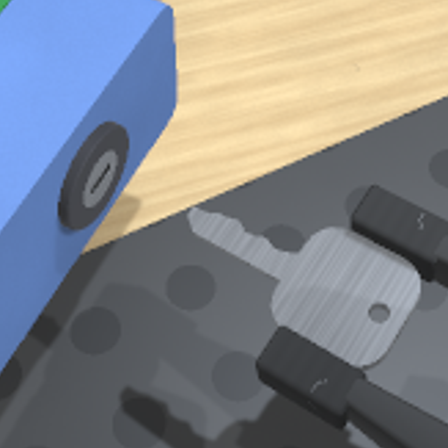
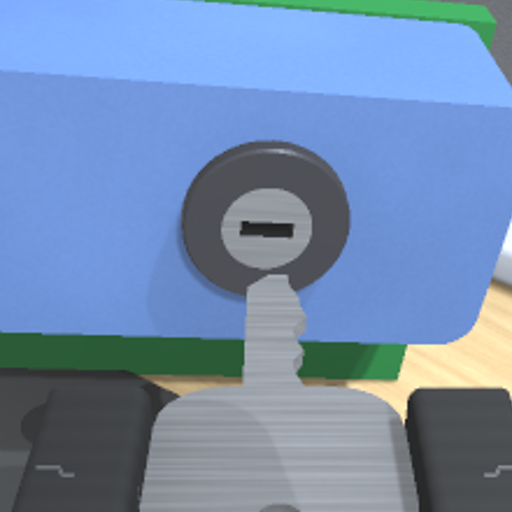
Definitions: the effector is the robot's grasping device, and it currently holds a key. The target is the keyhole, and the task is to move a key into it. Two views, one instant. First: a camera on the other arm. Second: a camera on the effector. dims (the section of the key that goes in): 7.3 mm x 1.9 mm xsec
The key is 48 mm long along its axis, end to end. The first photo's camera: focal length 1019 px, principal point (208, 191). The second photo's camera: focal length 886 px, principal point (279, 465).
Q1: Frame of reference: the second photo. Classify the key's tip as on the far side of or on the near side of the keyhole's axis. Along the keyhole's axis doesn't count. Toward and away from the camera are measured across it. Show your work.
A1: The second photo: tip at (278, 281), keyhole at (267, 229)
The first photo: tip at (191, 212), keyhole at (100, 179)
Let g be the gap along the axis, d the offset away from the second photo's camera, and s the offset to the right in the second photo
s ≈ 0.3 mm
In the second photo it looks 6.2 mm out along the axis: 0.53 g + 0.85 d = 6.2
In the first photo it looks 19.4 mm out along the axis: 0.94 g + 0.34 d + 0.07 s = 19.4
Solving: g = 23.2 mm, d = -7.2 mm
Answer: Near side

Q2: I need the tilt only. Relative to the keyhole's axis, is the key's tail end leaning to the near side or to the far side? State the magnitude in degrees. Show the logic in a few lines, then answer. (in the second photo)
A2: If it were straight, the key would be seen about 35° from end-on
It's seen about 29° from end-on
Its tail end leans 35 - 29 = 6° to the near side, so its tip points to the far side
Answer: Near side, 6°

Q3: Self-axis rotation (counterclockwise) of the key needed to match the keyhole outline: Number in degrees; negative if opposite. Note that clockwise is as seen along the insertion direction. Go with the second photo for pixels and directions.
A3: -6

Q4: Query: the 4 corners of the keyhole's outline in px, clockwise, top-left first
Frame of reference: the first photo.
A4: (109, 162), (110, 168), (91, 195), (90, 190)

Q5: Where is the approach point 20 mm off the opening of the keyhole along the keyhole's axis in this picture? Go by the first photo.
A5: (181, 217)

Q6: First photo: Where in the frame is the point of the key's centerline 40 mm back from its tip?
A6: (365, 307)

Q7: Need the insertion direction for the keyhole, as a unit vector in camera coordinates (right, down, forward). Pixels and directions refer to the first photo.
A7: [-0.88, -0.41, 0.25]

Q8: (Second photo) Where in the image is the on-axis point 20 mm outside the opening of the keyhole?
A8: (280, 313)

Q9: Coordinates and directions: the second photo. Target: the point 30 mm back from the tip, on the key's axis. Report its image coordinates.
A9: (279, 436)

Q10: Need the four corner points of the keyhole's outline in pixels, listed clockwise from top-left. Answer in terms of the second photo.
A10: (241, 221), (294, 223), (292, 238), (239, 235)

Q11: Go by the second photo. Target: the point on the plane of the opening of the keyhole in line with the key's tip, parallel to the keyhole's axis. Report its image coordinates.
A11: (261, 184)

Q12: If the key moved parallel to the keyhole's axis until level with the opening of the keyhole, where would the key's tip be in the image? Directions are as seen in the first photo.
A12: (93, 166)

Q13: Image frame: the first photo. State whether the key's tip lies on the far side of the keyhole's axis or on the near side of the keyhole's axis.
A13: Near side

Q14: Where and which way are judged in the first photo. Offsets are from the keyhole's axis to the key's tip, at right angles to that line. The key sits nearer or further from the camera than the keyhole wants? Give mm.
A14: Nearer, 7.1 mm.
